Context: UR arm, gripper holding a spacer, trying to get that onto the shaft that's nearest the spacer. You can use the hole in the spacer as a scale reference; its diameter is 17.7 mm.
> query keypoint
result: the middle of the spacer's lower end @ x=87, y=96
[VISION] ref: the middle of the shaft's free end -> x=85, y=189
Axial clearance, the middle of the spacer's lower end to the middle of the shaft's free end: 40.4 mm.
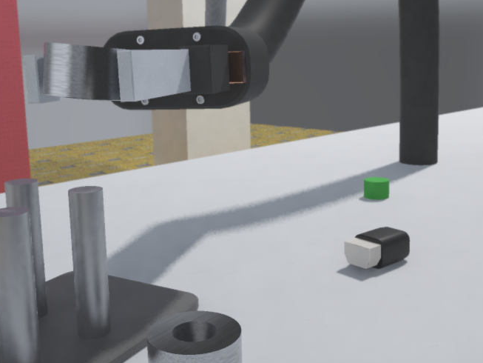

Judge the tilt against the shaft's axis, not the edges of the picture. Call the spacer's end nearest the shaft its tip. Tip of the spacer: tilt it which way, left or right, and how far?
6° to the right

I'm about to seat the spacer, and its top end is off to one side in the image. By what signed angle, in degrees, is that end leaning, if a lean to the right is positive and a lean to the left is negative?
6°
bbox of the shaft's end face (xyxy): [68, 185, 102, 193]
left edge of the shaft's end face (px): x=67, y=190
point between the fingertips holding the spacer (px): x=76, y=77
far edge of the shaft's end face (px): x=85, y=186
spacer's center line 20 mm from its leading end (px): x=90, y=48
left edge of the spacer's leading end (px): x=42, y=93
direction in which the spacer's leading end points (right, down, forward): [-0.09, 0.99, 0.14]
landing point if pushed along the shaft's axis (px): x=93, y=188
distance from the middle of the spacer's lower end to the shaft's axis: 3.5 mm
